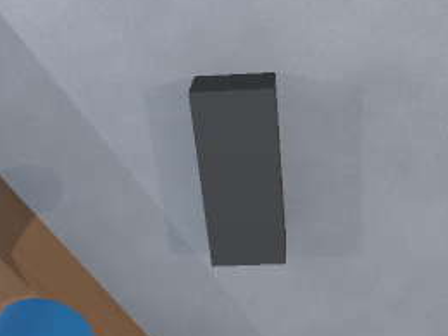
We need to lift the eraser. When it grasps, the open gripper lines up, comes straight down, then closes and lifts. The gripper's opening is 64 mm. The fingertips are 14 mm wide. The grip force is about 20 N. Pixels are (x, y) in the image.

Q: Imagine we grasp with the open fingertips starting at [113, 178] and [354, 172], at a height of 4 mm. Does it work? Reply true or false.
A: true
